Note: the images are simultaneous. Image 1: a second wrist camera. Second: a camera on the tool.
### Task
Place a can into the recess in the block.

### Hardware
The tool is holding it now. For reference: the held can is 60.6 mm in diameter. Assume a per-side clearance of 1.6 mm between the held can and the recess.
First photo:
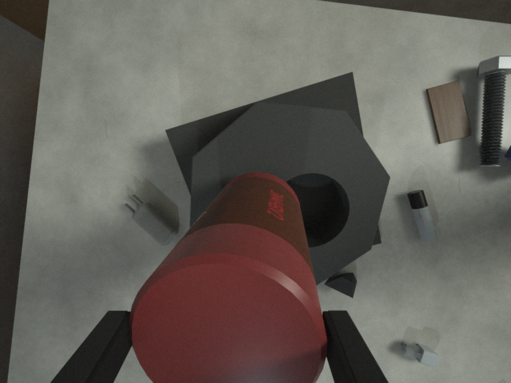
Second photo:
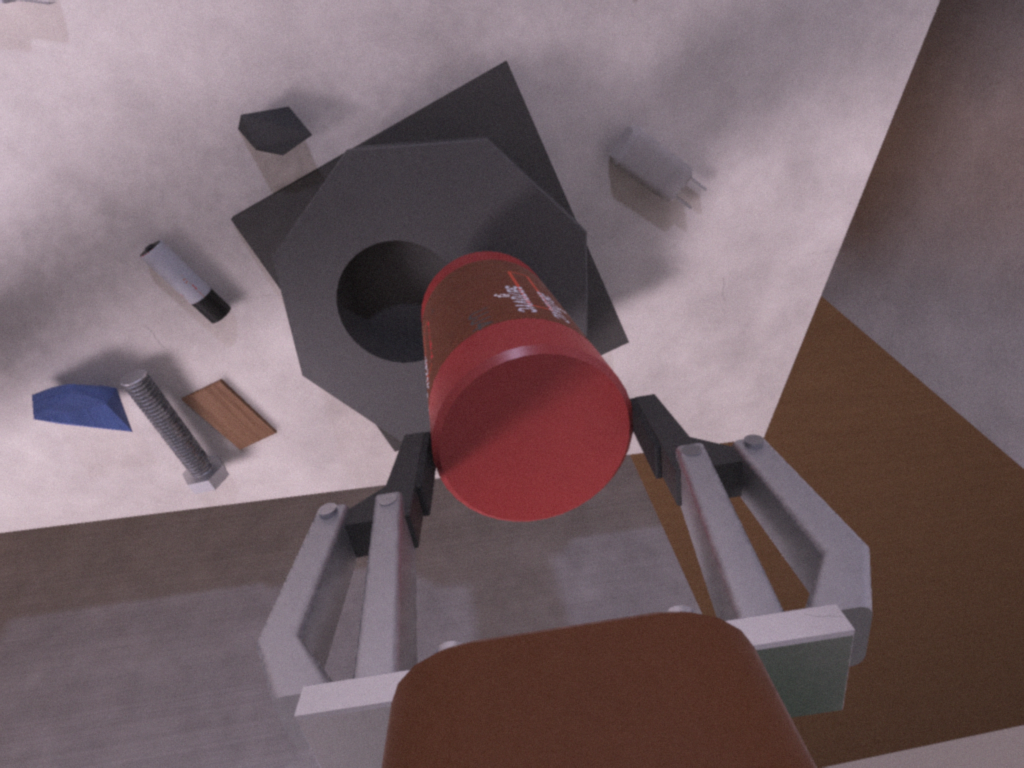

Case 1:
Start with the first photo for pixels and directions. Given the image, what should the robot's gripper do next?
Swing the can's back end 6 degrees to the right and 4 degrees away from the viewer, pivoting on its leading end. Move the can 37.1 mm to the right and 20.4 mm away from the viewer. Then slide it straight in.
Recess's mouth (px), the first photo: [309, 212]
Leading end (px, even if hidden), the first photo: [258, 212]
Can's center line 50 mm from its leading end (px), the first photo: [249, 244]
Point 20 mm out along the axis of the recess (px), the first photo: [315, 222]
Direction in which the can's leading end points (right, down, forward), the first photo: [0.10, -0.27, 0.96]
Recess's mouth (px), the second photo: [400, 304]
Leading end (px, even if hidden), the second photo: [485, 314]
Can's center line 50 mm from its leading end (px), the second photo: [501, 354]
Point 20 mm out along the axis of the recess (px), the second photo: [395, 317]
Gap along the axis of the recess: 18.1 mm
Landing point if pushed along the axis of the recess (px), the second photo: [485, 302]
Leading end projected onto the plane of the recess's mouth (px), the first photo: [257, 204]
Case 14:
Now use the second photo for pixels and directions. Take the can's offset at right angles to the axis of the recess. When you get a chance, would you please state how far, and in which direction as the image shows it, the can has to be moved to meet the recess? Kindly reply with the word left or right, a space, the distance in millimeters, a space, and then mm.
left 41.0 mm
